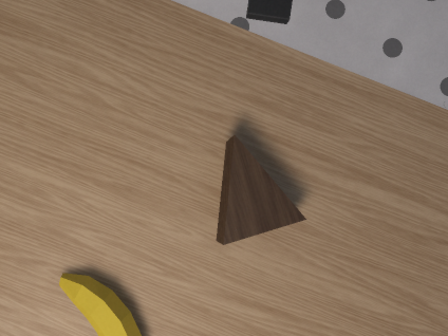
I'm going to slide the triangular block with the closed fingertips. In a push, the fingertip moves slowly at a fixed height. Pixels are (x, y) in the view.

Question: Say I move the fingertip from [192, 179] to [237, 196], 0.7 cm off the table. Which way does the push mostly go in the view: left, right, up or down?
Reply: right

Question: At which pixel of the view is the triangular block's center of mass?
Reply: [249, 199]

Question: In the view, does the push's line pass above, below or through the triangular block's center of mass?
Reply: Through it

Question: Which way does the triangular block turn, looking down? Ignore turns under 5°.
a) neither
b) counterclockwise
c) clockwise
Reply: a
